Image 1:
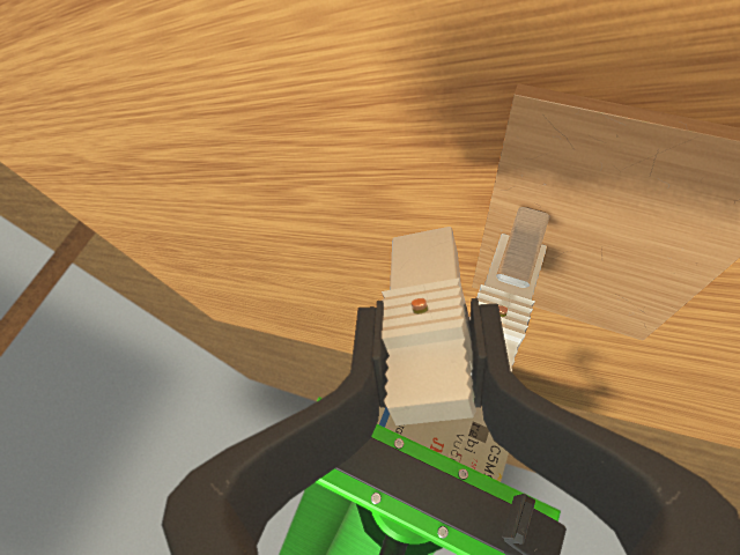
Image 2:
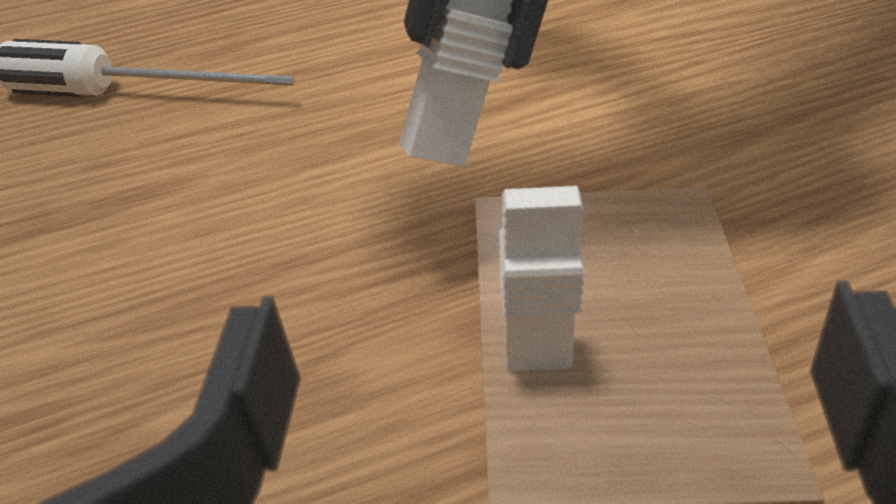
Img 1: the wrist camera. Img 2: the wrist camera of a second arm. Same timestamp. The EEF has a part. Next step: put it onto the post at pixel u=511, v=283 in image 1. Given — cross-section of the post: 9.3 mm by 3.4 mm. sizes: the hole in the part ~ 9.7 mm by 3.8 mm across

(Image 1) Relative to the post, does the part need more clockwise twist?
Yes.
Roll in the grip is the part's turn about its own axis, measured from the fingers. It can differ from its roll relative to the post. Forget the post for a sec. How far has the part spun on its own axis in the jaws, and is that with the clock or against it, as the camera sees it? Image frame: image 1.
11 degrees against the clock
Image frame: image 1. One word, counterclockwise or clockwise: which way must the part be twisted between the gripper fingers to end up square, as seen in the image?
clockwise
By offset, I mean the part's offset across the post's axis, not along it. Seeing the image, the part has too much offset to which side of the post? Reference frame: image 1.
The left
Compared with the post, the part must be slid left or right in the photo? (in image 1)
Right
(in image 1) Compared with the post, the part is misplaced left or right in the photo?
Left
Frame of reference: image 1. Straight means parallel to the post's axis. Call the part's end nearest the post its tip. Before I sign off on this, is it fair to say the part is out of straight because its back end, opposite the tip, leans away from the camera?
No
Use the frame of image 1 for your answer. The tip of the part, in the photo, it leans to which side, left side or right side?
left
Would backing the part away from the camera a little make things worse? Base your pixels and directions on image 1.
No
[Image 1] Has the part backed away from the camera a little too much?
No
